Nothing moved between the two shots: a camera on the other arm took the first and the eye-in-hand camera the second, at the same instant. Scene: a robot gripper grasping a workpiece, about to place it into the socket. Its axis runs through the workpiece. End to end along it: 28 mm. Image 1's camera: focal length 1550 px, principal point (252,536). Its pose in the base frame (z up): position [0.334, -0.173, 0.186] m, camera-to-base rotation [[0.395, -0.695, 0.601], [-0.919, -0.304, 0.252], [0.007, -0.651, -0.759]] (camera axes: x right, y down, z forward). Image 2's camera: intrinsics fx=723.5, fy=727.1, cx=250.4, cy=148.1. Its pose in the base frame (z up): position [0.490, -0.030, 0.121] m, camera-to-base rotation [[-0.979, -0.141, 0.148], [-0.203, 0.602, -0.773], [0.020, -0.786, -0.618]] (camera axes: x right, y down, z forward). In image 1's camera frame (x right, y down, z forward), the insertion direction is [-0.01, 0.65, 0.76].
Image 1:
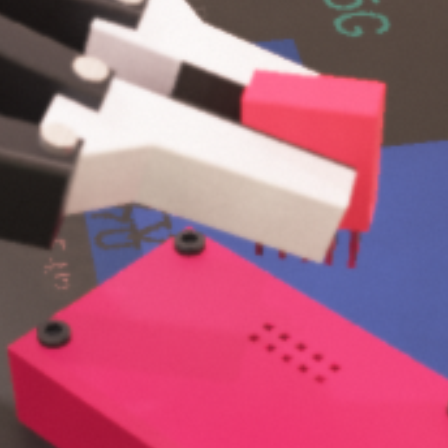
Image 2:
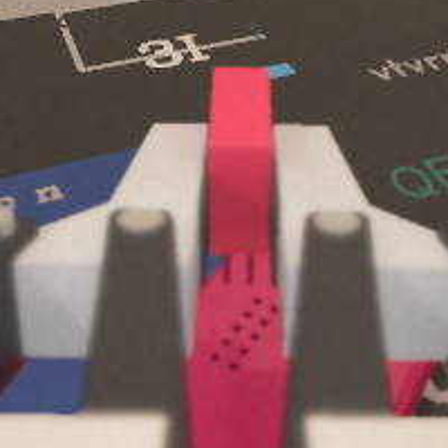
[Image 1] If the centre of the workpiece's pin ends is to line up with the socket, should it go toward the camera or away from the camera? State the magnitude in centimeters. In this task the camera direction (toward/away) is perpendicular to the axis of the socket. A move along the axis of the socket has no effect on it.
0.12 cm toward
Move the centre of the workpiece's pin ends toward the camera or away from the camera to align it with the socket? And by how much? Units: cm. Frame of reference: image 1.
0.12 cm toward
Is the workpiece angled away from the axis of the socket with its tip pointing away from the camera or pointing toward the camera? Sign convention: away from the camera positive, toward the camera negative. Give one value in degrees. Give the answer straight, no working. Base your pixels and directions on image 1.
0
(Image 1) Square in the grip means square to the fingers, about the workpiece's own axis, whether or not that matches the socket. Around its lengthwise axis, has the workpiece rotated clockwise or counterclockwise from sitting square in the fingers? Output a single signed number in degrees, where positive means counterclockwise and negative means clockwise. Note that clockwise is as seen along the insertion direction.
0
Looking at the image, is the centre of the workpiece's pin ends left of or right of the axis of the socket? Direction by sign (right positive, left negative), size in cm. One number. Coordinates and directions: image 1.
0.15
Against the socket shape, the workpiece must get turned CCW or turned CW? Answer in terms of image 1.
CW
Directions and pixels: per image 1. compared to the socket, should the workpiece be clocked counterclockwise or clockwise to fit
clockwise
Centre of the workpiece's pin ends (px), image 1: (307,252)
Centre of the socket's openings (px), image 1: (294,352)
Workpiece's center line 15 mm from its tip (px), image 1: (311,169)
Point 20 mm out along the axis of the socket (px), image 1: (297,252)
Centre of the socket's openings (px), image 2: (246,331)
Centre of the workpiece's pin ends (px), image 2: (238,248)
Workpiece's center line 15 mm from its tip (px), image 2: (239,176)
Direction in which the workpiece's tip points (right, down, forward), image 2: [-0.02, 0.79, 0.62]
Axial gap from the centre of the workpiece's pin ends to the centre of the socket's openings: 1.91 cm
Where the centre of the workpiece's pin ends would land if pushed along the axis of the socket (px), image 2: (237,325)
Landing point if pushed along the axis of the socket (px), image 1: (303,347)
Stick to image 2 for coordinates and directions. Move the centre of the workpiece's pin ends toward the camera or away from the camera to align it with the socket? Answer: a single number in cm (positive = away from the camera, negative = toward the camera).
-0.12
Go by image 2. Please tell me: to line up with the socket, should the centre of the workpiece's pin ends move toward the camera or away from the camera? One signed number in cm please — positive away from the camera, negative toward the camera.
-0.12
